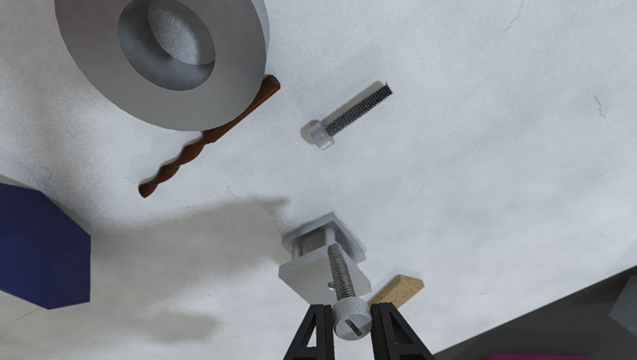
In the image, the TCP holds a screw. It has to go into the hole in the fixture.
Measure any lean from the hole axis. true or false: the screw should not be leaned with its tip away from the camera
true

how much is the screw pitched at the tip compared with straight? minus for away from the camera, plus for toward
-12°

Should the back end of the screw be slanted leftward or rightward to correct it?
It should be slanted leftward.

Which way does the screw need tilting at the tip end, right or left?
Right

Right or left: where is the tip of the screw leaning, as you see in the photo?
left

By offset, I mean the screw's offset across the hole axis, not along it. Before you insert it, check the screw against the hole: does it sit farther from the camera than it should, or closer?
Closer

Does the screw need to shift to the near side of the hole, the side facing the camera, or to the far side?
far

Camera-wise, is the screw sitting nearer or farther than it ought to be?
nearer
